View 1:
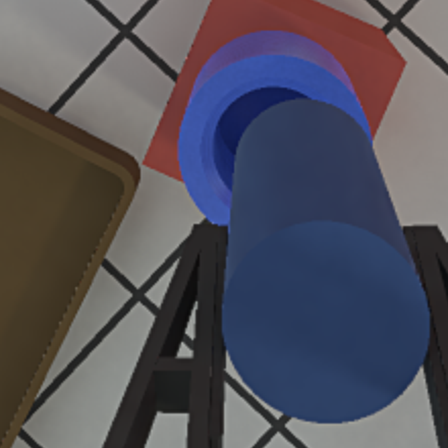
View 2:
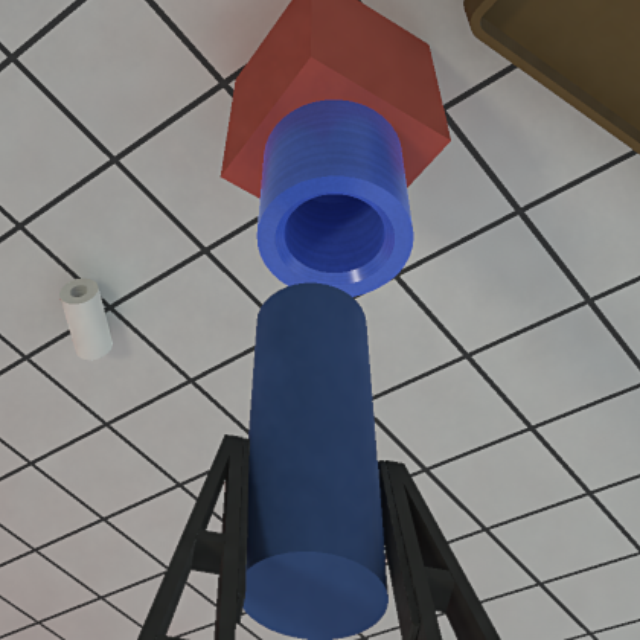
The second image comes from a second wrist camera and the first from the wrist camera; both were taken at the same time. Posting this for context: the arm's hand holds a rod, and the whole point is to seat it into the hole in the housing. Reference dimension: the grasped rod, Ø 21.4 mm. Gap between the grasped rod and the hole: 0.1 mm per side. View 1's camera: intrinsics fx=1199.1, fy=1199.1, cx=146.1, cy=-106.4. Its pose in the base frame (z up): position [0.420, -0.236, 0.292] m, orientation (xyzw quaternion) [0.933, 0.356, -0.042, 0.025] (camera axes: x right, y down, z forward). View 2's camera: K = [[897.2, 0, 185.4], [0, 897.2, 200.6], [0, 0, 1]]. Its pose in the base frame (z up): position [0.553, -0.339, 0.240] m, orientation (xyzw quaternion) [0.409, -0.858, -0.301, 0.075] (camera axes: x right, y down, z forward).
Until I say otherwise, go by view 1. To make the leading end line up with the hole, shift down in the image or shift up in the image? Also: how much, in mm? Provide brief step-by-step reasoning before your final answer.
Leading end at x=304, y=168, hole at x=274, y=151
Gap along the axis ≈ 24.5 mm
Pushed straight in, it lands at x=299, y=133
Its miss has a component of 17.9 px up in the image
Scale that way ≈ 5.78 px/mm
Offset = 17.9 / 5.78 = 3.1 mm
Answer: 3.1 mm down
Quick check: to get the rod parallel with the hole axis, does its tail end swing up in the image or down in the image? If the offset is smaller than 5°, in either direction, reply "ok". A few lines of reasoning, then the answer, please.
Leading end at x=304, y=168
50 mm back along its center line: x=321, y=292
If it were straight, that would be at x=321, y=279
The difference has a component of 13.5 px down in the image
At about 9.0 px/mm, that's 13.5 / 9.0 = 1.5 mm
Its tail end leans asin(1.5 / 50) = 2° that way, so its leading end points up in the image
Answer: ok
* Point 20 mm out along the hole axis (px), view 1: x=276, y=180
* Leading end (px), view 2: x=311, y=325
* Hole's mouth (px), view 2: x=334, y=240
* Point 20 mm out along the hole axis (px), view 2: x=335, y=302
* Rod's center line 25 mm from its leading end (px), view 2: x=311, y=421
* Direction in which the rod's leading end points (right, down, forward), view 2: [0.11, -0.55, 0.82]
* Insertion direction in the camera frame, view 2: [0.12, -0.58, 0.81]
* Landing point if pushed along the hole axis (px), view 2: x=311, y=247
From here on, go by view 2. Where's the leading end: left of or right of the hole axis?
Left
